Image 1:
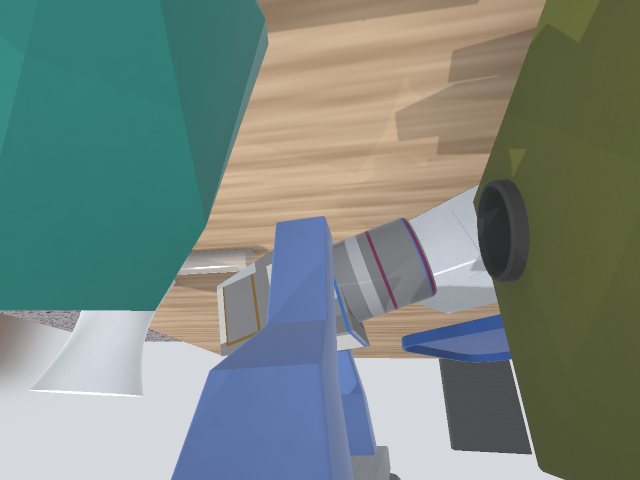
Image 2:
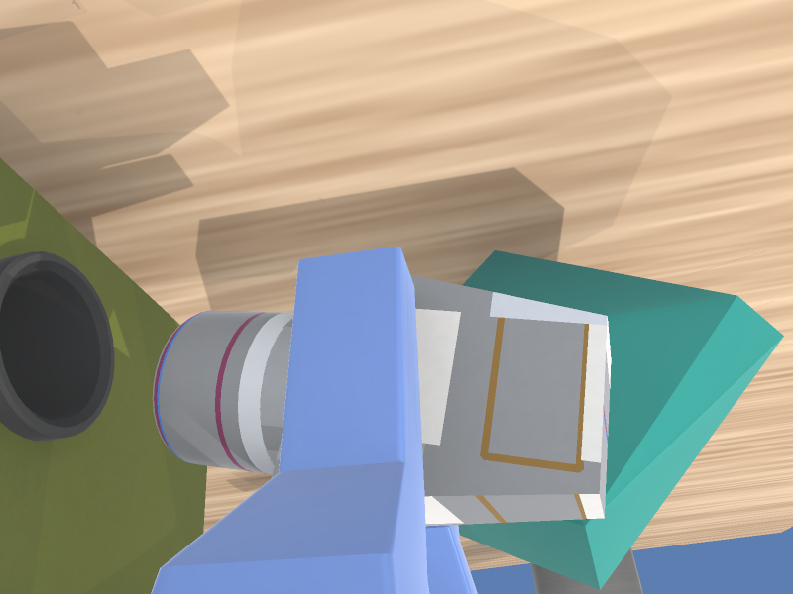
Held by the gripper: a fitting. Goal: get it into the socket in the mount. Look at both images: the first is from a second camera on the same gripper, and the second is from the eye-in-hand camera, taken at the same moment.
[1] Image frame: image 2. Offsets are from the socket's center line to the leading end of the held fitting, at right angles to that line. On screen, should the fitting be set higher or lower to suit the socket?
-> higher
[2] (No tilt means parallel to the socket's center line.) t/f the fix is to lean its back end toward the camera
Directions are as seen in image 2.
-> false
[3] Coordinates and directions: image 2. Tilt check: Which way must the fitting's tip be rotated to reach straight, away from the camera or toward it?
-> The tip must be rotated 14° toward the camera.
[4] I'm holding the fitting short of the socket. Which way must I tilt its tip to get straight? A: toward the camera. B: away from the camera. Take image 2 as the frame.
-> A
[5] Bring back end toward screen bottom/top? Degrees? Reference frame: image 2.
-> Toward screen top, 11°
